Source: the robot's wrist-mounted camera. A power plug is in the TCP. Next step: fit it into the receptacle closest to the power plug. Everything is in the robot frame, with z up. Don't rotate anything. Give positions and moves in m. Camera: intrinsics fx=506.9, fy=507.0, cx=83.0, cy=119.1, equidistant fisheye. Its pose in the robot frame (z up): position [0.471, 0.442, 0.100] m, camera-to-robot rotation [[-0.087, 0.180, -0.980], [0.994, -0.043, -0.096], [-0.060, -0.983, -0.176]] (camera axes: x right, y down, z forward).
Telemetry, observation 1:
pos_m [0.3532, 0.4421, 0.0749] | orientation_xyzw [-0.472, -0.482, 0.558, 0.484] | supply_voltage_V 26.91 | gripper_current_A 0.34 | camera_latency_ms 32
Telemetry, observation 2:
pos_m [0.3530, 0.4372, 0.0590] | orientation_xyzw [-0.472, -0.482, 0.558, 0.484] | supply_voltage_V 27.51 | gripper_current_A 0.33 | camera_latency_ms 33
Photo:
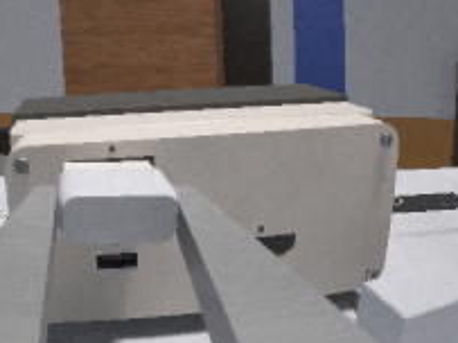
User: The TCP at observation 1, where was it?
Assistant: [0.3532, 0.4421, 0.0749]
